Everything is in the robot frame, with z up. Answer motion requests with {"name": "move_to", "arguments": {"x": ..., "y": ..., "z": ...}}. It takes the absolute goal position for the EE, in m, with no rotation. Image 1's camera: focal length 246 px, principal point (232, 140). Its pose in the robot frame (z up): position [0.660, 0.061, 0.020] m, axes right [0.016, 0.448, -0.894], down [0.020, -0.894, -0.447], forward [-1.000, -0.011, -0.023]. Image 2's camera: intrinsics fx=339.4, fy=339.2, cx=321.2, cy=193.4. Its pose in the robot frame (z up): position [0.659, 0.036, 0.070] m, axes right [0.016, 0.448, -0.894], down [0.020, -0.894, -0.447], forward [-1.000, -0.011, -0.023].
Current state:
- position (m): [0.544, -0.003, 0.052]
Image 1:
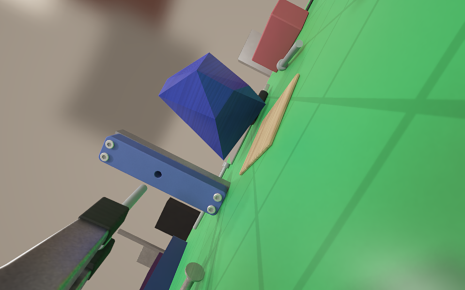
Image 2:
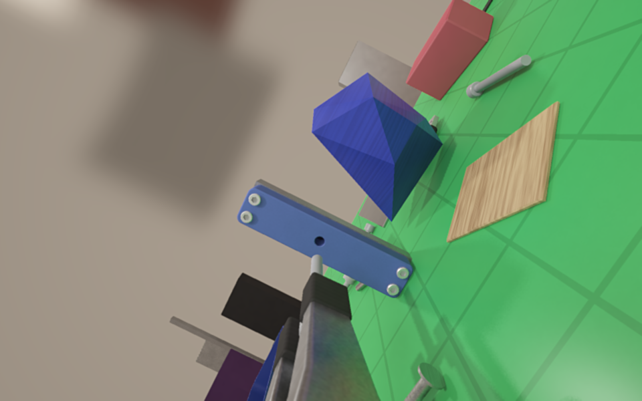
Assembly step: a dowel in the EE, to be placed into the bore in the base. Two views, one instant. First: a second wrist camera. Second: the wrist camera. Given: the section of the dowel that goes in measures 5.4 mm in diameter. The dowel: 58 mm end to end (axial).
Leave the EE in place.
{"name": "move_to", "arguments": {"x": 0.544, "y": -0.003, "z": 0.052}}

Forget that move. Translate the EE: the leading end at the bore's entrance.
{"name": "move_to", "arguments": {"x": 0.516, "y": 0.002, "z": 0.053}}
